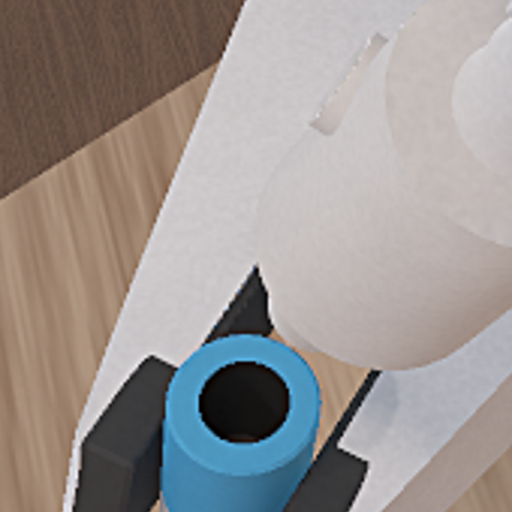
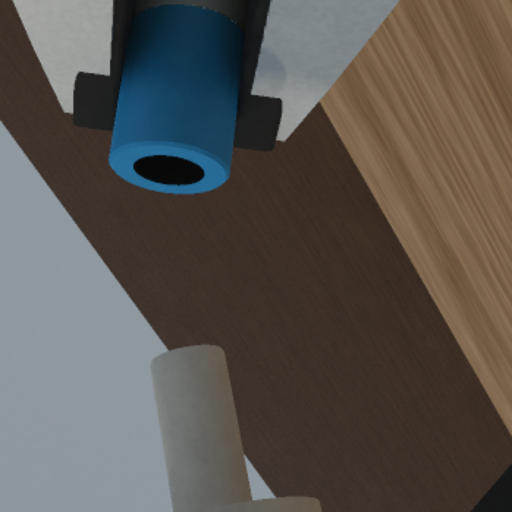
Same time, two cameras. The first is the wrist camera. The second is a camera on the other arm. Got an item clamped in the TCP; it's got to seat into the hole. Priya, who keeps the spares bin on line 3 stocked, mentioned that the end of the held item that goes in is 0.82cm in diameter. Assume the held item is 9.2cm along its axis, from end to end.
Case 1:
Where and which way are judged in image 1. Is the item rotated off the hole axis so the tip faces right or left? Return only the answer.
left

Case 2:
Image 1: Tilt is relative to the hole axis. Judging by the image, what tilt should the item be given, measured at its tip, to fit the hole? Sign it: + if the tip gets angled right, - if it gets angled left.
15.4°

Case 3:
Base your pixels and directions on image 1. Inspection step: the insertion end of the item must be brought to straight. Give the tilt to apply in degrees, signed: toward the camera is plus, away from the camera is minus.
5.7°

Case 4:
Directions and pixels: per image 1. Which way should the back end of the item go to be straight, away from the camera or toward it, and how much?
Away from the camera, 5.7 degrees.

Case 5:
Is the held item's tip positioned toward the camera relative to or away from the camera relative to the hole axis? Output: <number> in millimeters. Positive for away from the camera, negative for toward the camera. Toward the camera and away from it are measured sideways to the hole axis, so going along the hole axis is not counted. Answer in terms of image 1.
0

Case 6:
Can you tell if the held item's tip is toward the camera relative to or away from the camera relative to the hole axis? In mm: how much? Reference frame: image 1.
0 mm
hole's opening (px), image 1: (244, 402)
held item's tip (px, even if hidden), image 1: (312, 308)
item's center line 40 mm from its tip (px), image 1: (484, 148)
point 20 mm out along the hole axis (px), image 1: (256, 309)
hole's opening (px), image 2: (168, 170)
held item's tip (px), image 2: (186, 356)
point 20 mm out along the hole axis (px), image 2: (146, 335)
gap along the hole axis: 22 mm
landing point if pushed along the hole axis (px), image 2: (208, 170)
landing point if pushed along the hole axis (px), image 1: (295, 411)
